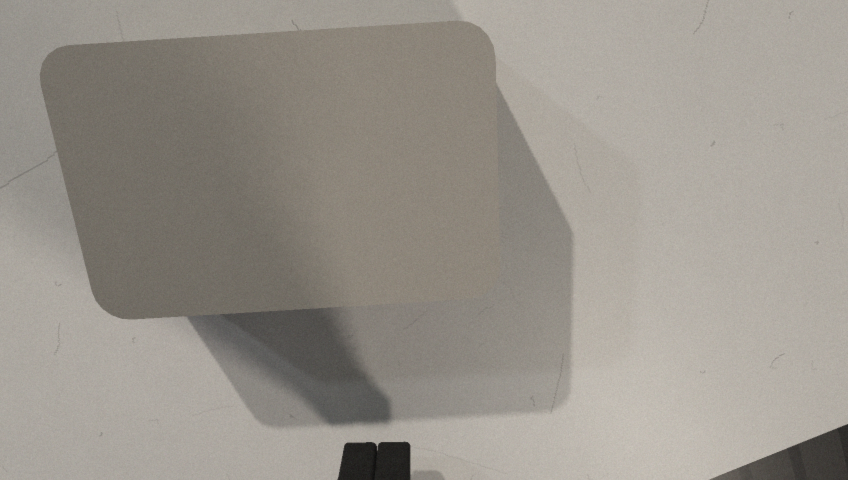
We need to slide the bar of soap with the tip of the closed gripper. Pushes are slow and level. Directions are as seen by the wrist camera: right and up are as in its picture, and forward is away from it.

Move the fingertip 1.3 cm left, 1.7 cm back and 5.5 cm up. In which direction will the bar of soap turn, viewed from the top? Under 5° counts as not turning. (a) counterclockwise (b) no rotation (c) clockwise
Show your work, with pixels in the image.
The push goes from (377, 455) to (310, 220).
In the image, it goes mostly up.
The center of mass is at (295, 169).
The push's line passes through the center of mass.
Pushing up, through the center of mass, slides it with almost no turn.
Answer: b
